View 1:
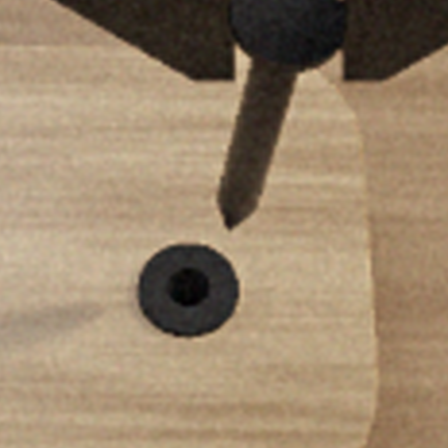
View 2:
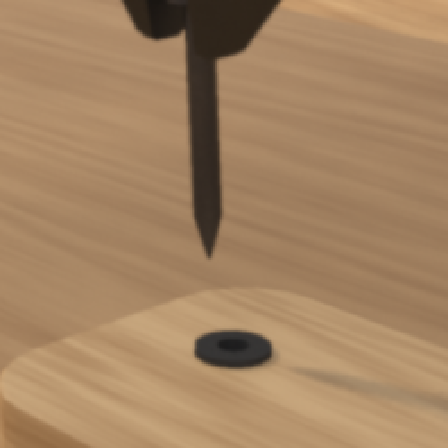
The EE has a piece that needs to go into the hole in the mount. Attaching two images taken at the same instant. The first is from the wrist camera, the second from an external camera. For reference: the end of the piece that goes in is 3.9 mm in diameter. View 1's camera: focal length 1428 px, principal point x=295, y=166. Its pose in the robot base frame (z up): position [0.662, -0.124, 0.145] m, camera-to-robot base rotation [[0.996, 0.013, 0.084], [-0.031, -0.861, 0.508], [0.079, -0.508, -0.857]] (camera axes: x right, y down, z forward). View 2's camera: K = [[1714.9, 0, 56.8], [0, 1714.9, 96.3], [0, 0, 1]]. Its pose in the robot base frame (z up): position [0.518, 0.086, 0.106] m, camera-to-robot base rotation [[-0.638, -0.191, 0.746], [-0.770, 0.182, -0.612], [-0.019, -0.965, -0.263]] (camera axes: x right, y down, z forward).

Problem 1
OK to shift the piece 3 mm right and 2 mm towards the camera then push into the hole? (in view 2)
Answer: Not yet. Swing the piece's top 2.6° right and 4.3° towards the camera, pivoting on its tip. Then make that move, and slide it straight in.
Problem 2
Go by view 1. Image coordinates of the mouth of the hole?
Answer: x=188, y=287
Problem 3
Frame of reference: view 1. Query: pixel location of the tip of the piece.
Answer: x=229, y=228
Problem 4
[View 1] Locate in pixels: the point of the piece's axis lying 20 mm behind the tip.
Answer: x=260, y=119
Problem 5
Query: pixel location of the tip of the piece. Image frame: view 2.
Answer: x=209, y=258
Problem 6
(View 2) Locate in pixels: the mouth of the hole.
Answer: x=233, y=345
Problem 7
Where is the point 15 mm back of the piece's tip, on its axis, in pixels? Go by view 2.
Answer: x=204, y=145
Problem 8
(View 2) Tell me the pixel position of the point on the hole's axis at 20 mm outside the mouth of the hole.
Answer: x=234, y=198
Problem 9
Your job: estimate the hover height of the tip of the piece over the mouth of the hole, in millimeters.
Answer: 11
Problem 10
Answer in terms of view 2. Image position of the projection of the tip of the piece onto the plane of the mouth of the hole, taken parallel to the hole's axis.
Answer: x=209, y=338
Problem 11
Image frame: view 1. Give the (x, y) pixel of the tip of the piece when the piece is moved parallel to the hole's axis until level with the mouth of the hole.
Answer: x=225, y=280
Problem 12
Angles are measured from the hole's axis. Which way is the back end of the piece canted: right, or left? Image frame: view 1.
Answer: It's canted right.
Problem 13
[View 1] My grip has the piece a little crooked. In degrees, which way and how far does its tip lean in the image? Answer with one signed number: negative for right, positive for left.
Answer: 5.0°
